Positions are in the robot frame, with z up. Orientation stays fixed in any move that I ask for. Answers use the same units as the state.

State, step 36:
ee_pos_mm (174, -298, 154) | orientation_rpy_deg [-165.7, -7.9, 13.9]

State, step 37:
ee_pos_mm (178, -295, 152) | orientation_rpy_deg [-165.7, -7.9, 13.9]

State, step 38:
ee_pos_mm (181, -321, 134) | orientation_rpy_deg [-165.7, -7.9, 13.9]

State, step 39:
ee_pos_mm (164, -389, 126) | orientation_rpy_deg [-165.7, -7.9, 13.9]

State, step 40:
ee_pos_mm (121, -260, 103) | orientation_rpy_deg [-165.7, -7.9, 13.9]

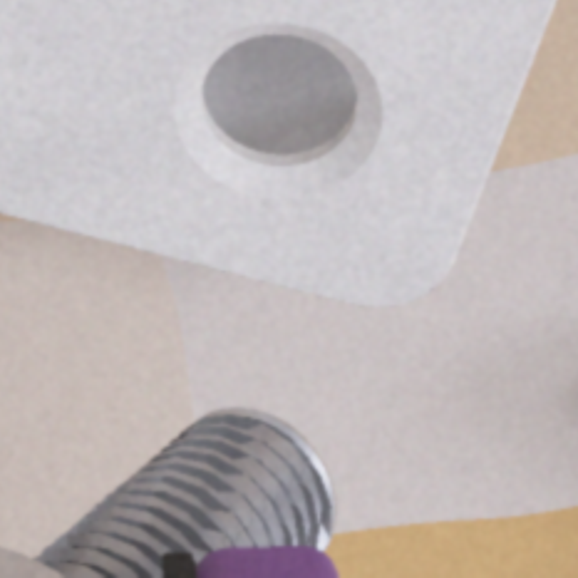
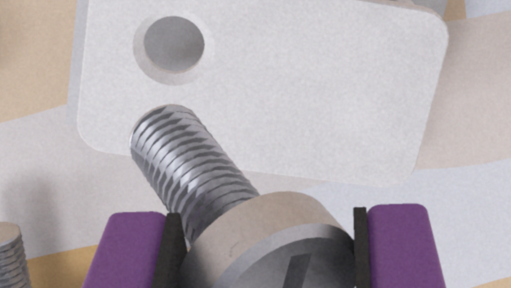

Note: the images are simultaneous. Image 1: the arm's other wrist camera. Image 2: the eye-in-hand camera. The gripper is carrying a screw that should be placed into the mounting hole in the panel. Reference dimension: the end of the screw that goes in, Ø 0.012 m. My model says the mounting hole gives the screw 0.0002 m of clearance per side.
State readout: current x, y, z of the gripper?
(121, -260, 103)

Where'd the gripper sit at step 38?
(181, -321, 134)

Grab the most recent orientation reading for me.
[-165.7, -7.9, 13.9]
